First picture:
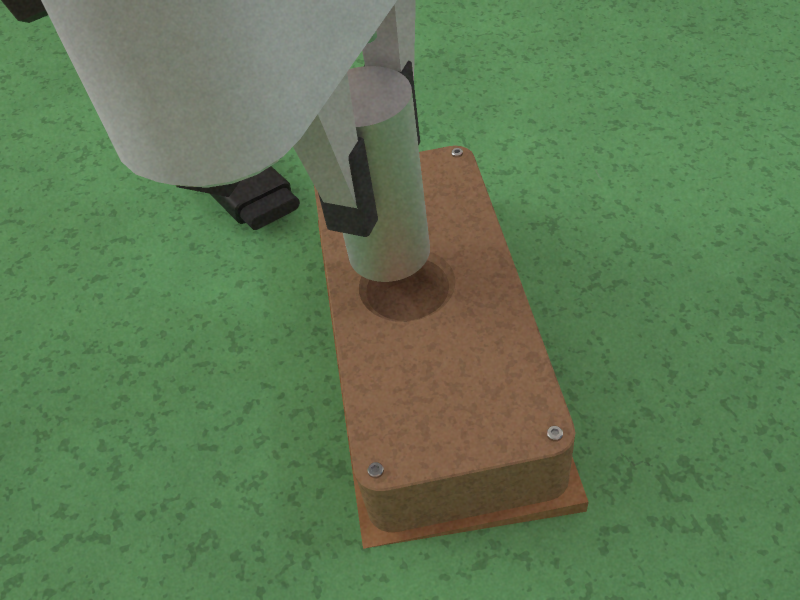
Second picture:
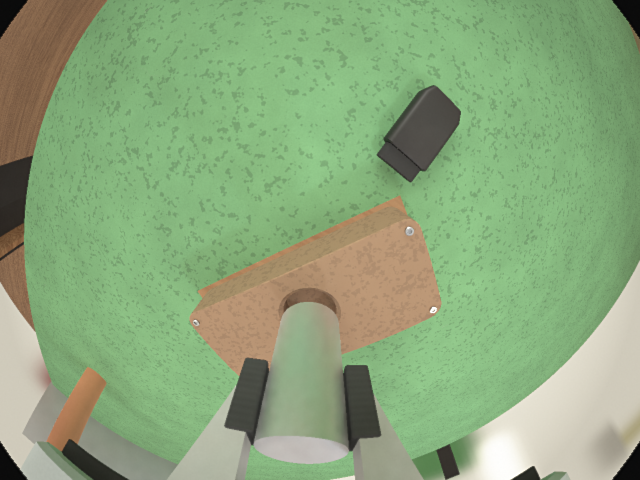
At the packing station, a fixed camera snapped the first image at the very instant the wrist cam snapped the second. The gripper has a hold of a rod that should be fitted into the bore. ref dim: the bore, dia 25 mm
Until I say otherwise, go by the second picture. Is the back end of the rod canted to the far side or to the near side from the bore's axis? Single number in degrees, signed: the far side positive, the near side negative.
0
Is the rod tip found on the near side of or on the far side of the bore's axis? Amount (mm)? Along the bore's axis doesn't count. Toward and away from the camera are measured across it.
near side, 4.1 mm
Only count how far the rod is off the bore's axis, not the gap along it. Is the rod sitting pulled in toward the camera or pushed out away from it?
Pulled in toward the camera, 4.1 mm.
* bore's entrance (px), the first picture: [406, 283]
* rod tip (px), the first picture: [389, 250]
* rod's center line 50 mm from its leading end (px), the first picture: [363, 105]
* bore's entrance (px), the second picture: [309, 314]
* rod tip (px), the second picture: [309, 325]
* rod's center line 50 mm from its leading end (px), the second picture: [301, 442]
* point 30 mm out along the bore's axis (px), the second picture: [306, 363]
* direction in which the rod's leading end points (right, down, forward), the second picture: [0.01, -0.33, 0.94]
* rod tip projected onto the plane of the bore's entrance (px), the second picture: [310, 307]
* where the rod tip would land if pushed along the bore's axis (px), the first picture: [394, 280]
